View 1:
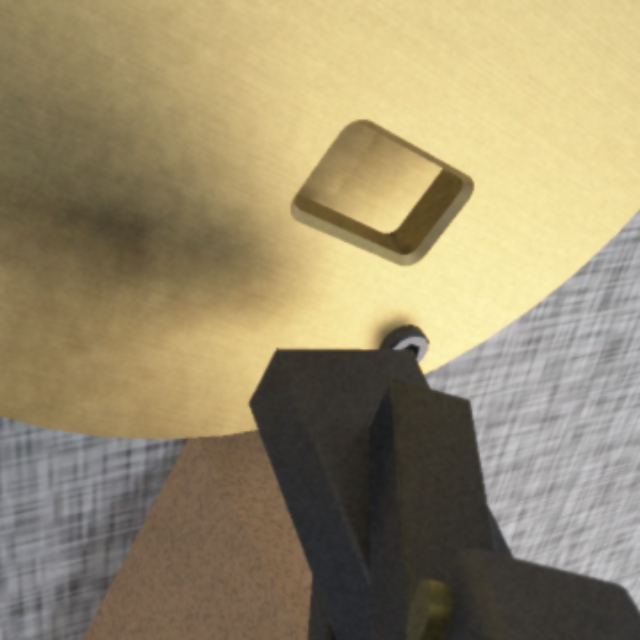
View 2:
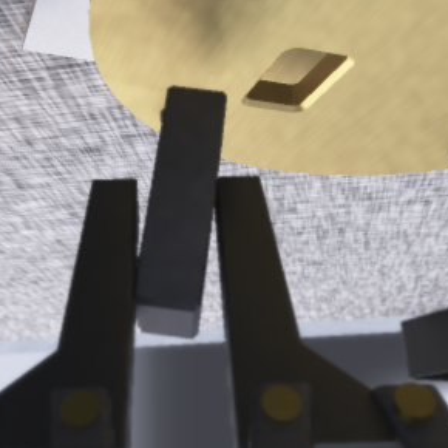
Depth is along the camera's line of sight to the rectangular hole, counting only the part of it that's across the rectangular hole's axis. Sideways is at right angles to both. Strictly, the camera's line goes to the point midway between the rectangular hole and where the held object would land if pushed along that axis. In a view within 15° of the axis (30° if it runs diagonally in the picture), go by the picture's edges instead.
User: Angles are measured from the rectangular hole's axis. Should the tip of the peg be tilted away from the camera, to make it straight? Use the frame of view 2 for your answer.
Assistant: No

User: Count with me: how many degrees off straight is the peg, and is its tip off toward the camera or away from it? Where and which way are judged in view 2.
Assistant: 3.9 degrees, away from the camera.

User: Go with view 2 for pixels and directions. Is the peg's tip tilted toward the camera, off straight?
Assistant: No.

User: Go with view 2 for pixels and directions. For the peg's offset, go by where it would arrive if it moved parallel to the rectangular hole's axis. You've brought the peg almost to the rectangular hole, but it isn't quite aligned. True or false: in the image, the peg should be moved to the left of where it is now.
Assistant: False

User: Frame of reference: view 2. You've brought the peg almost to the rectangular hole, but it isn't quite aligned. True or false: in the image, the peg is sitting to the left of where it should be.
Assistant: True

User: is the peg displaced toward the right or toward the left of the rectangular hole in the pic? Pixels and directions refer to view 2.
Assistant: toward the left

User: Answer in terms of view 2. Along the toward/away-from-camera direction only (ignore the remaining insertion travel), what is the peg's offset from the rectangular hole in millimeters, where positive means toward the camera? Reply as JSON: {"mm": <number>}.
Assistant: {"mm": 7.3}

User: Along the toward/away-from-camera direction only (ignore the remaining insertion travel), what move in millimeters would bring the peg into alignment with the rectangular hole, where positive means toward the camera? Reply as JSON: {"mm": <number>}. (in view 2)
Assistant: {"mm": -7.3}

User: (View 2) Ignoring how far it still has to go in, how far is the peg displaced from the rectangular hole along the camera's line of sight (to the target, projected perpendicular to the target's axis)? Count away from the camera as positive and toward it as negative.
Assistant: -7.3 mm

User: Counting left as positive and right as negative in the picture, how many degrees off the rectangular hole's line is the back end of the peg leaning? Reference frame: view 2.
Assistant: 8.7°

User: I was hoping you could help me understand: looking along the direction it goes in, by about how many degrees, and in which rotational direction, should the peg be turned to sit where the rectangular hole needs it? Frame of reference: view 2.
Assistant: 19.2° clockwise

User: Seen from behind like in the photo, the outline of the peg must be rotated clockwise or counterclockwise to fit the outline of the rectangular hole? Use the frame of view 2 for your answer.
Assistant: clockwise
